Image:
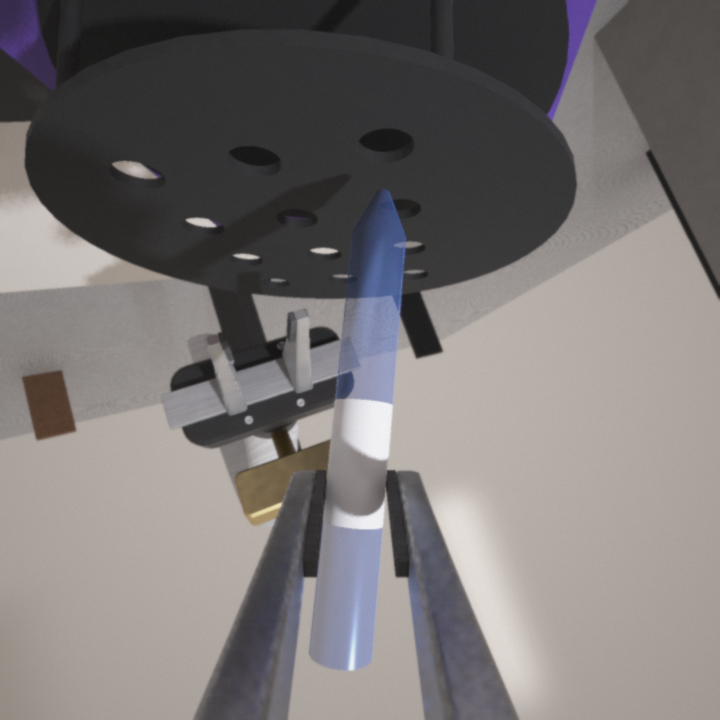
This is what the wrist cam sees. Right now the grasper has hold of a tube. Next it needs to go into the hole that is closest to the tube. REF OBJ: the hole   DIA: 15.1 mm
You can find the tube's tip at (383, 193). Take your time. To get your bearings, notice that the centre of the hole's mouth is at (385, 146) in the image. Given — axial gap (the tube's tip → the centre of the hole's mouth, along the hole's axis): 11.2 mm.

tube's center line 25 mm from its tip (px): (374, 282)
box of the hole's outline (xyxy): [356, 128, 414, 163]
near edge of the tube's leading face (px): (383, 189)
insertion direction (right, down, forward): [0.00, -1.00, 0.10]
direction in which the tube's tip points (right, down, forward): [0.09, -0.98, 0.17]
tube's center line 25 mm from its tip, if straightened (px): (383, 285)
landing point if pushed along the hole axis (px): (382, 152)

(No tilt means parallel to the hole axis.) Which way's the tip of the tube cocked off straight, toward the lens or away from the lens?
Away

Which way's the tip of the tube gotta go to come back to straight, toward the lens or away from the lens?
Toward

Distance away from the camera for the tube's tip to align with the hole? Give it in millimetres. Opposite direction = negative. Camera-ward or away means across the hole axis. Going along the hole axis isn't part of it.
-2.6

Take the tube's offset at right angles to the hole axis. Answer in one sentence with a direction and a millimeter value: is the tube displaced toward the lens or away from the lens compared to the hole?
It is displaced 2.6 mm away from the lens.

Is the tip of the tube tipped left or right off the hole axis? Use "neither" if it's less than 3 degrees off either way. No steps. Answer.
right

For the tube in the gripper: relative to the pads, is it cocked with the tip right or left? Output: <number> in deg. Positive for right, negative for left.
5
